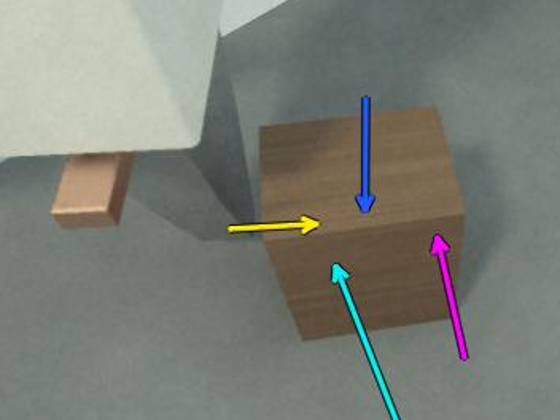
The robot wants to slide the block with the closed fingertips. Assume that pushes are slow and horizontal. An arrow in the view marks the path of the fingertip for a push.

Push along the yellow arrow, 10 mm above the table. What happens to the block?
It slides, and turns clockwise by about 5° (seen from above).
